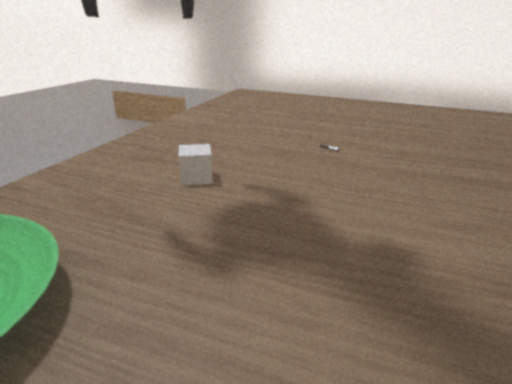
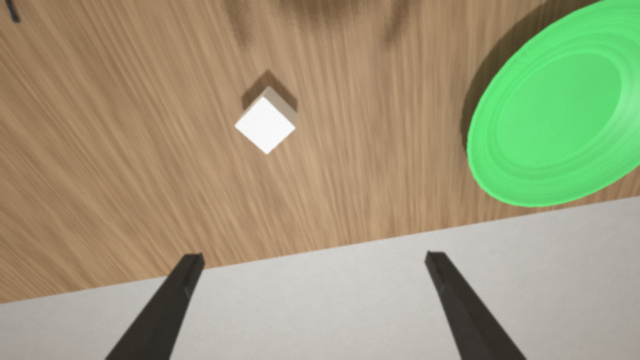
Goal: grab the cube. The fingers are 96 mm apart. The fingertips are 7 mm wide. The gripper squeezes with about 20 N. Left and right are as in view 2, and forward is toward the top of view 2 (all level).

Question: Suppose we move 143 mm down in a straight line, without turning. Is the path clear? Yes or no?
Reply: No
